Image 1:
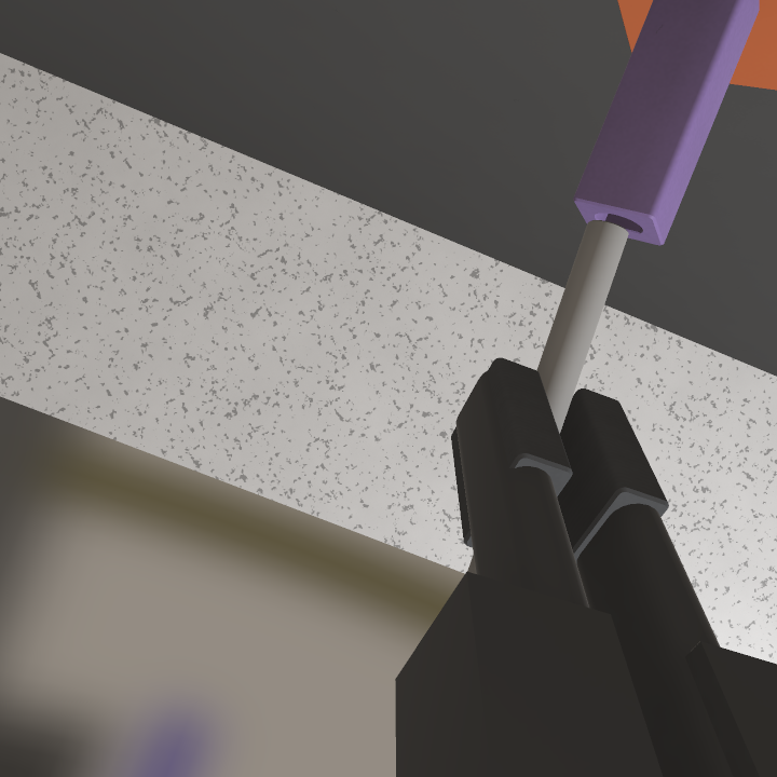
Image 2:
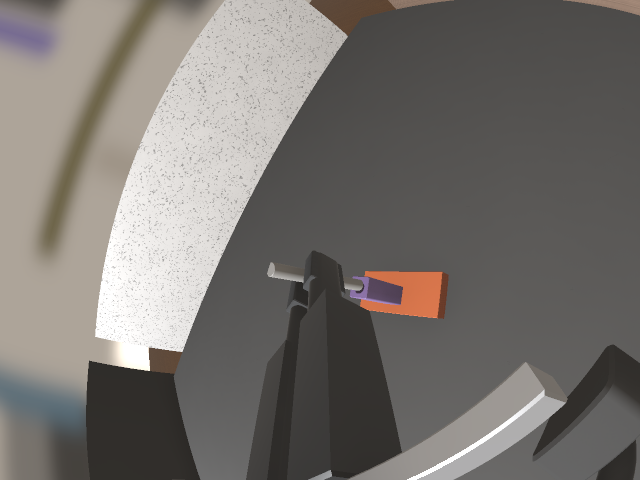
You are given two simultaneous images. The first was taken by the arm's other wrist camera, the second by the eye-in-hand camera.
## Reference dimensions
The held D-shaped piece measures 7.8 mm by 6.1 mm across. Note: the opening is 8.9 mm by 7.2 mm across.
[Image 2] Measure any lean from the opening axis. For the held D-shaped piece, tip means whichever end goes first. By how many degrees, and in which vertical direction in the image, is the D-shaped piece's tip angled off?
3° up

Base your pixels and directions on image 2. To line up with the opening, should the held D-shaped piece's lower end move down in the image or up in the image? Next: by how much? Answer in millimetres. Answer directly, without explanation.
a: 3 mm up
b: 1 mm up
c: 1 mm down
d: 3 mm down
c

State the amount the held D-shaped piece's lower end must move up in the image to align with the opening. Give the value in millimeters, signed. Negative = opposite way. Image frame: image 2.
-1

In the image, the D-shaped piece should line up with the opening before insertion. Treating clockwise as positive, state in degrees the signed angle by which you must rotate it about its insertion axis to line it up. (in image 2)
-19°

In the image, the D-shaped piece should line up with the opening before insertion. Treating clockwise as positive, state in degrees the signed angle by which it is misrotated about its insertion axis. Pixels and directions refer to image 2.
+19°

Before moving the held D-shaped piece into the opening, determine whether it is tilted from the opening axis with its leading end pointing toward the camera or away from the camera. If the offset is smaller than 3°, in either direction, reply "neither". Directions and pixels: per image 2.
neither
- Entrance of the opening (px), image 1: (618, 223)
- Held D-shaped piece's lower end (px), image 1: (608, 227)
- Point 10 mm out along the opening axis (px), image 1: (598, 273)
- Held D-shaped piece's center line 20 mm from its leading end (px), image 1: (573, 328)
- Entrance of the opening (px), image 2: (359, 287)
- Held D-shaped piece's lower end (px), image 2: (359, 285)
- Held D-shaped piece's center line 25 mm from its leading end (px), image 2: (334, 280)
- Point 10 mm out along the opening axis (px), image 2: (349, 284)
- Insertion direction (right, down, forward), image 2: [0.72, 0.28, 0.64]
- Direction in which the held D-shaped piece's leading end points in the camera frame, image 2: [0.73, 0.22, 0.65]
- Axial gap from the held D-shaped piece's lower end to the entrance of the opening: 2 mm
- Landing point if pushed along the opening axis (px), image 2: (360, 285)
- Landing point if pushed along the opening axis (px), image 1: (611, 220)
